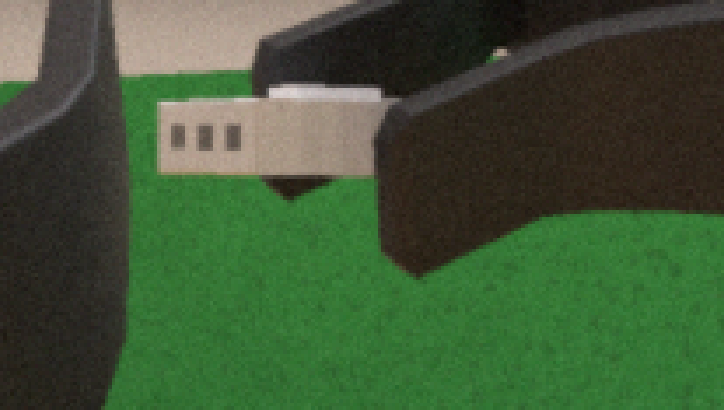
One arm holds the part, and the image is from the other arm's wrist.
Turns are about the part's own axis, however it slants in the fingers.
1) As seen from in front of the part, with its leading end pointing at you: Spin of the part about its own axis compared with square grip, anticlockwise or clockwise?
anticlockwise
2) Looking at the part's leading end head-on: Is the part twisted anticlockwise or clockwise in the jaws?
anticlockwise
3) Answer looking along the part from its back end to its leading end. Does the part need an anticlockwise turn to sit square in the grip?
yes
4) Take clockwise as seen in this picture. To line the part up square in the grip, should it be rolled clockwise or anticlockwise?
clockwise
